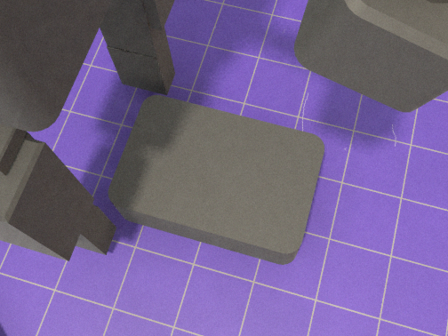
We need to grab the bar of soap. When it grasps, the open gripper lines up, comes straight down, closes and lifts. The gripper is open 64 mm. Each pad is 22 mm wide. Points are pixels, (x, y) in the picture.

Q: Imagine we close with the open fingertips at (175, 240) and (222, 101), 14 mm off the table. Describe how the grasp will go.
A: It's held firmly, and lifts cleanly.
